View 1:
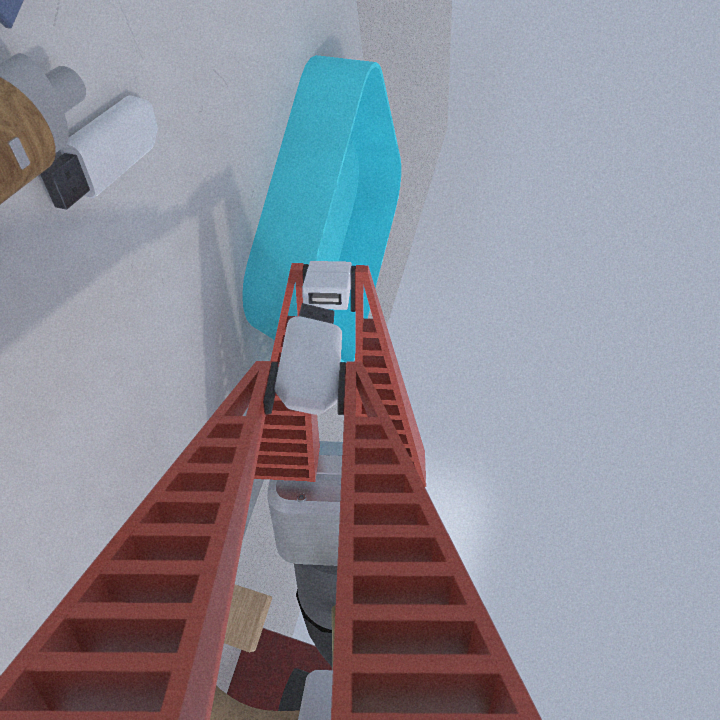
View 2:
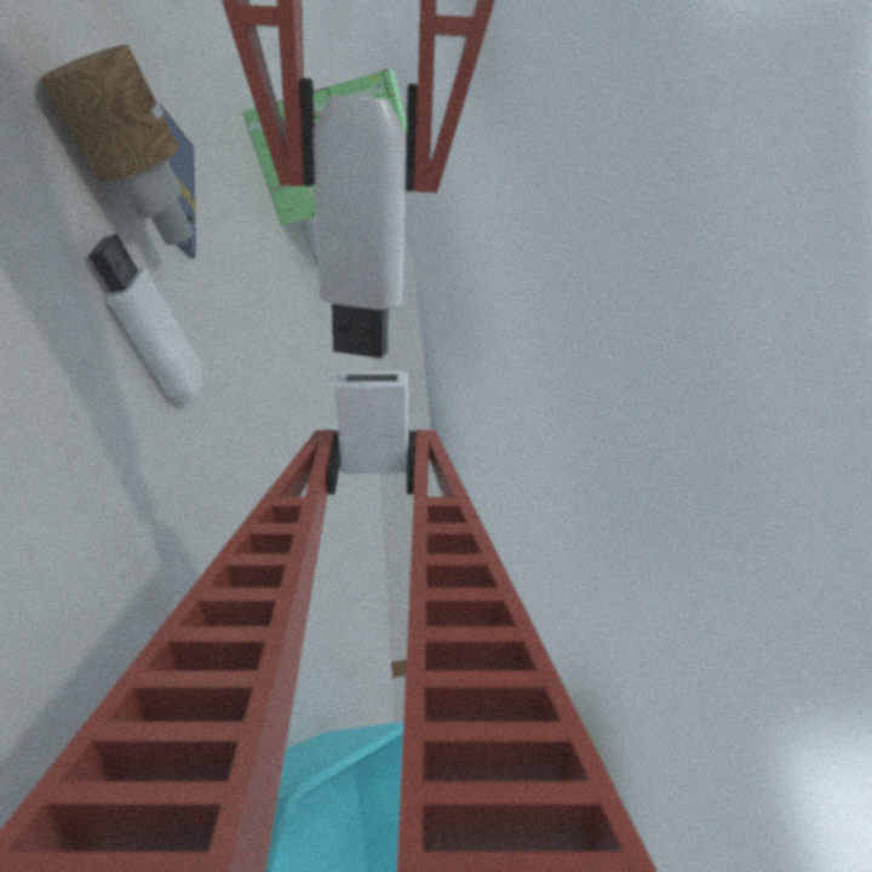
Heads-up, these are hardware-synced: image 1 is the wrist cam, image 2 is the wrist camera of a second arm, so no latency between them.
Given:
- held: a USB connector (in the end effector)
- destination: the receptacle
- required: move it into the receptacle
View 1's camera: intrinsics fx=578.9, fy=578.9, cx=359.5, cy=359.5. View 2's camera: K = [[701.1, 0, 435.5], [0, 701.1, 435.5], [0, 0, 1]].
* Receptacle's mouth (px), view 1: (325,298)
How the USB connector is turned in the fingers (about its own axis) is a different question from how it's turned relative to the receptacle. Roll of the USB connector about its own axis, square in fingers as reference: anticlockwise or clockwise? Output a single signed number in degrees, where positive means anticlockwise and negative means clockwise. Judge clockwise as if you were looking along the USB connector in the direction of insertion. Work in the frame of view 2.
-14.9
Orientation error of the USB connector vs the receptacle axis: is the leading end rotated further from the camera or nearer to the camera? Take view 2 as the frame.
Further
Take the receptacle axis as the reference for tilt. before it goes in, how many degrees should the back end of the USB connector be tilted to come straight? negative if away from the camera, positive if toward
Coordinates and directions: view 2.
-1.7°
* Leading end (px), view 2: (360,352)
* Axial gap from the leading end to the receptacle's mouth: 7 mm
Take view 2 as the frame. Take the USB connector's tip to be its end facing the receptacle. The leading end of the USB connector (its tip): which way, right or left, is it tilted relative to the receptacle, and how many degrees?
Left, 2.5°
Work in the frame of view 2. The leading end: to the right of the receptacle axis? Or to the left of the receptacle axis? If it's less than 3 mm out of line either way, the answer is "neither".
neither
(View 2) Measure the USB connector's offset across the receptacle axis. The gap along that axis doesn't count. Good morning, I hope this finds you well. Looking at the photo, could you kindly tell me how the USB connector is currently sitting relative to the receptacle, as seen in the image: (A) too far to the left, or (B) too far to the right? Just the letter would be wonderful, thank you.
A
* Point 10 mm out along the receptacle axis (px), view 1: (322,311)
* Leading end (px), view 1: (317,311)
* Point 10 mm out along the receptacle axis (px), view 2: (370,337)
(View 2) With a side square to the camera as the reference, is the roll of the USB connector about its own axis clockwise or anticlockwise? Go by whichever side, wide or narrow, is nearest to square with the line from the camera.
Clockwise
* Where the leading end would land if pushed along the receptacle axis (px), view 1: (319,302)
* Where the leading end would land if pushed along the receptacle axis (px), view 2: (361,380)
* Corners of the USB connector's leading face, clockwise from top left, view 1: (301,302), (334,310), (331,320), (299,313)
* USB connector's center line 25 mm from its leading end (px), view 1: (312,350)
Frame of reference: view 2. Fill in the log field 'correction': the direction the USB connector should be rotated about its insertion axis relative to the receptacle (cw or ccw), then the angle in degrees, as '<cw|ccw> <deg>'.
ccw 14.9
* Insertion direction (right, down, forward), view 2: [0.00, 0.89, 0.45]
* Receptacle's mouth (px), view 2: (371,377)
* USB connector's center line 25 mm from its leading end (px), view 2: (359,241)
